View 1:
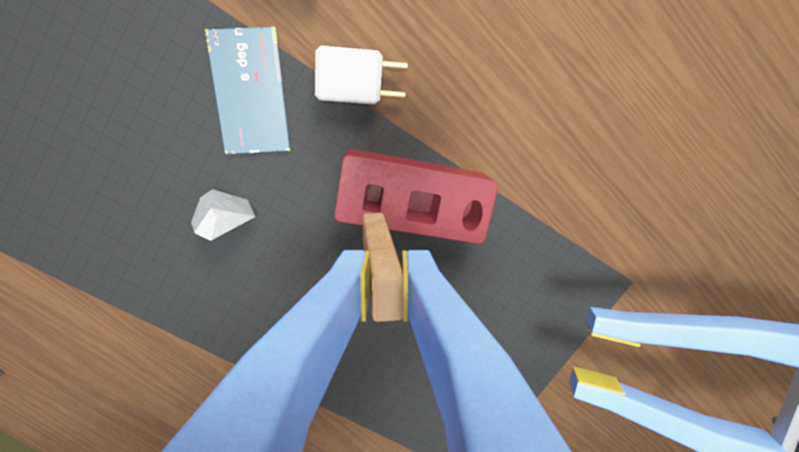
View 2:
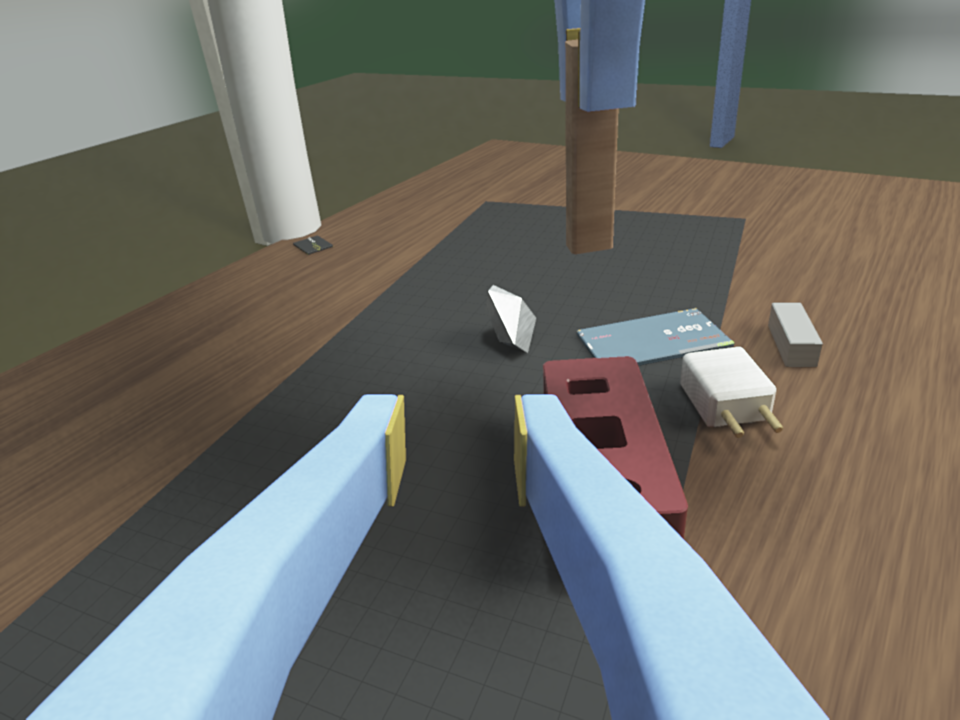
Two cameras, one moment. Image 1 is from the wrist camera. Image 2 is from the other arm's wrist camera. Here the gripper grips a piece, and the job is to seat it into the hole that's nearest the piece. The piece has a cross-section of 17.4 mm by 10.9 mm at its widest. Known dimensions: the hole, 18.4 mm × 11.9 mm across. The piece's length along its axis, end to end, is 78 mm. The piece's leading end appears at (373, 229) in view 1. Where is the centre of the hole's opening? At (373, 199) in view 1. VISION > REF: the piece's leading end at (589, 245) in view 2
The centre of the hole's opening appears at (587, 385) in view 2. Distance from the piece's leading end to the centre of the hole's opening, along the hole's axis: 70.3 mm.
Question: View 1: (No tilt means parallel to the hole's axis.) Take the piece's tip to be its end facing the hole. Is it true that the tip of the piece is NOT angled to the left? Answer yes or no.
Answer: no
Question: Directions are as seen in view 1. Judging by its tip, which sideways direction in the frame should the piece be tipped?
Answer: Right
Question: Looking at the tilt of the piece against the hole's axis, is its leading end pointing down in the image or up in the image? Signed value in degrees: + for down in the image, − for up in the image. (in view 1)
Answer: -1
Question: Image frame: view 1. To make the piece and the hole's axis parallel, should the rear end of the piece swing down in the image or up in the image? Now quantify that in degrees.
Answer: 1° up
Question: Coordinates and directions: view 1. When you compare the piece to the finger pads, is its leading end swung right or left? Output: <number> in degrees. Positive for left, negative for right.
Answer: 7
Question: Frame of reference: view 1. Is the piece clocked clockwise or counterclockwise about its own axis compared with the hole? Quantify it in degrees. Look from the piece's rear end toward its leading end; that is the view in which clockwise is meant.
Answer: 10° counterclockwise
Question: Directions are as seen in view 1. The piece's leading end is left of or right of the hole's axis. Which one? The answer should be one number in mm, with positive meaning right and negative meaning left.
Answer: 0.1
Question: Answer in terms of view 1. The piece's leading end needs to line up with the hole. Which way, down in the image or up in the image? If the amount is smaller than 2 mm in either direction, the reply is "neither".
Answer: neither
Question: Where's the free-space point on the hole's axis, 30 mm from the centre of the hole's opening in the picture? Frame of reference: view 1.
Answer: (373, 210)
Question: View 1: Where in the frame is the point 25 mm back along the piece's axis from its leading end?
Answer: (377, 246)
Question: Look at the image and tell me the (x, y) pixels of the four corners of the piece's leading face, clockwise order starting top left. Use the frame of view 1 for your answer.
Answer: (362, 213), (384, 213), (384, 245), (363, 246)
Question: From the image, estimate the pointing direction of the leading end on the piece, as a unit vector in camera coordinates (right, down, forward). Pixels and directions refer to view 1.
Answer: [-0.12, -0.29, 0.95]
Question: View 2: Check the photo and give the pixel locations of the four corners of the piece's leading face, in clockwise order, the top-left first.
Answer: (565, 243), (605, 237), (614, 248), (572, 254)
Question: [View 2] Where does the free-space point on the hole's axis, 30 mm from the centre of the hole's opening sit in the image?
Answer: (588, 330)
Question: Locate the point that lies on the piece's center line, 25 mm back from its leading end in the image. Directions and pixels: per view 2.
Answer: (590, 188)
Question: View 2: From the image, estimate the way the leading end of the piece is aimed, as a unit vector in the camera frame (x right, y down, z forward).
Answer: [0.08, 0.81, 0.58]
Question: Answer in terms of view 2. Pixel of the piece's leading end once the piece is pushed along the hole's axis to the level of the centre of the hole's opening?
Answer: (587, 385)
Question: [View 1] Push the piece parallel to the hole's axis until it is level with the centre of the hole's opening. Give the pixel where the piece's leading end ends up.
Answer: (373, 199)
